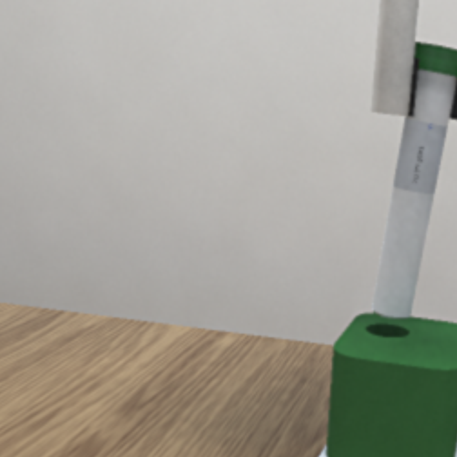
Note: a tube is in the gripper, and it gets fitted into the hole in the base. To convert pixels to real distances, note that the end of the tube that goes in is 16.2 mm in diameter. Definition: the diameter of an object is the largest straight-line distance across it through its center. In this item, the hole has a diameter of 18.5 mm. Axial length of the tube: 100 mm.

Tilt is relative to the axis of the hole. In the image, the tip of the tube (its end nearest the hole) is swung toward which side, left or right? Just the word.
left
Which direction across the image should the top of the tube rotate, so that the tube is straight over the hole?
Left
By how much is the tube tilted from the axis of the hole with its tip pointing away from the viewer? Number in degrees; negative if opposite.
-1
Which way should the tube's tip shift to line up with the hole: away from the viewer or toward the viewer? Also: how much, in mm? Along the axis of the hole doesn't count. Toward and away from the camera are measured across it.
Unclear from this view: somewhere between 5.0 mm toward and 6.0 mm away. A closer look or another angle would help.
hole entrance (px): [387, 330]
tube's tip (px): [390, 313]
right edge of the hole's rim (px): [409, 332]
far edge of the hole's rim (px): [388, 324]
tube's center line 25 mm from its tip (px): [402, 253]
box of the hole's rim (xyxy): [365, 323, 409, 337]
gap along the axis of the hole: 8.2 mm
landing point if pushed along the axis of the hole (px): [388, 332]
